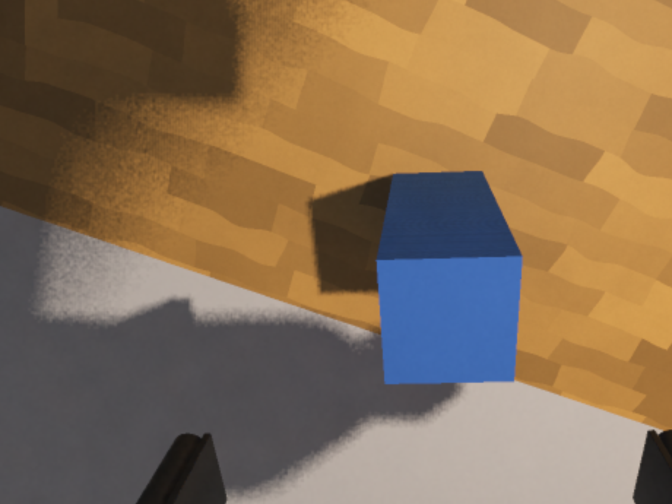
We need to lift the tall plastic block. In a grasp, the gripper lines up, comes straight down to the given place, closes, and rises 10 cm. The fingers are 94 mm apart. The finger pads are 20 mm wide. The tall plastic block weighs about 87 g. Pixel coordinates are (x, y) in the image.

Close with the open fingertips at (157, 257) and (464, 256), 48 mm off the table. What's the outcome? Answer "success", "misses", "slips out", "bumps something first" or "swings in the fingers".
bumps something first
